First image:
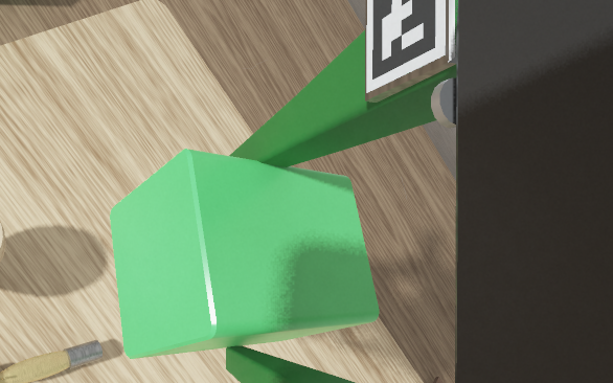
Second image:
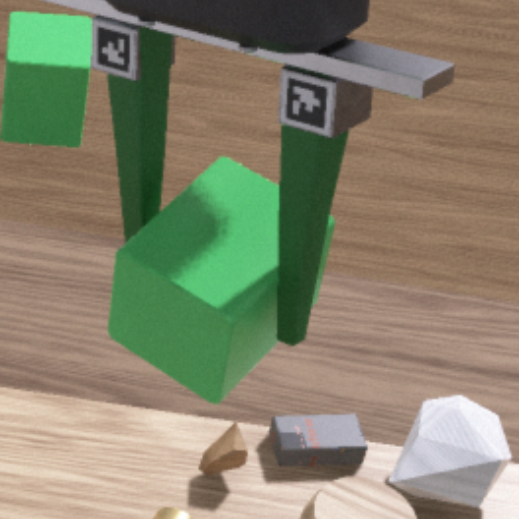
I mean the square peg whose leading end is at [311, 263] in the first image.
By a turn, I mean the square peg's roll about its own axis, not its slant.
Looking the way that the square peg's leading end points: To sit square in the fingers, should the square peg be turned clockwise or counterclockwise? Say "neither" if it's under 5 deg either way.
Clockwise
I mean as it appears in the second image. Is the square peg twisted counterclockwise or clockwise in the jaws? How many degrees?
Clockwise, 15.2 deg
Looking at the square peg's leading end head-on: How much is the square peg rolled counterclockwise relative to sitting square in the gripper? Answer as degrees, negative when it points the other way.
-15.2
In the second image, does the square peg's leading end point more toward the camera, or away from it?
Toward
